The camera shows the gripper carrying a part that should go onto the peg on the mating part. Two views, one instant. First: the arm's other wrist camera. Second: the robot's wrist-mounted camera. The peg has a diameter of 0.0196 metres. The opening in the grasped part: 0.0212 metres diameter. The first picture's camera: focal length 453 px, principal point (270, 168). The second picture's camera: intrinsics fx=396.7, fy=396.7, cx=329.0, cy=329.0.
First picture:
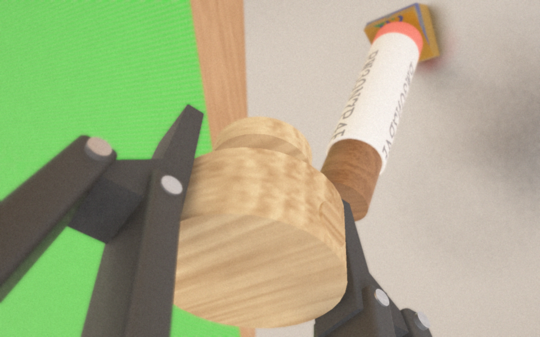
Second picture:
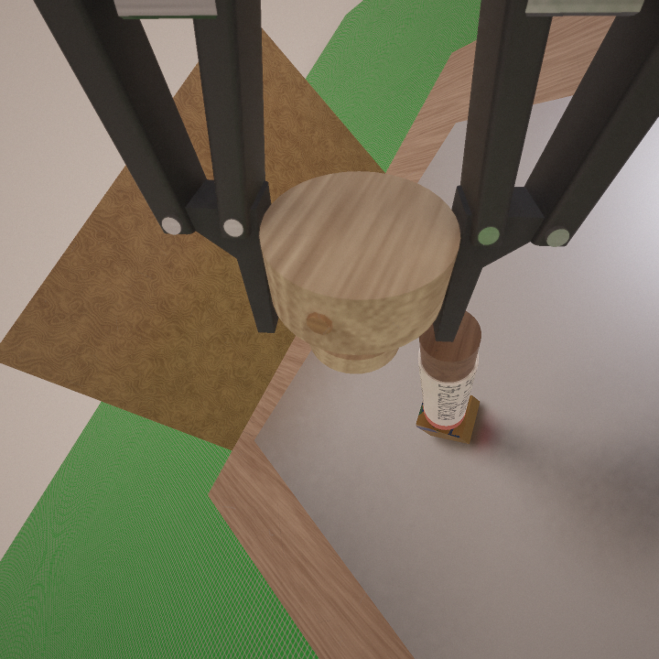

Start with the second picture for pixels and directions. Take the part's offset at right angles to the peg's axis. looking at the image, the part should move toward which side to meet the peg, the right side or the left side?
the right side
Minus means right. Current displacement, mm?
30.3 mm
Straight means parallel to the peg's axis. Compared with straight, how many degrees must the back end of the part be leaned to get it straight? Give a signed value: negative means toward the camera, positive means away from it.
-11°
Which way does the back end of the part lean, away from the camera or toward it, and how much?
Away from the camera, 11 degrees.
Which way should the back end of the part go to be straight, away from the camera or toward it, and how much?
Toward the camera, 11 degrees.
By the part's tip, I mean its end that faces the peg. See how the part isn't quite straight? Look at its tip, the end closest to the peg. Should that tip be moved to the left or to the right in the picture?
Right
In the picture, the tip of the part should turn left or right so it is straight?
right
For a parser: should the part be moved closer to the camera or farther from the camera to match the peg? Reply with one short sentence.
It should be moved closer to the camera.
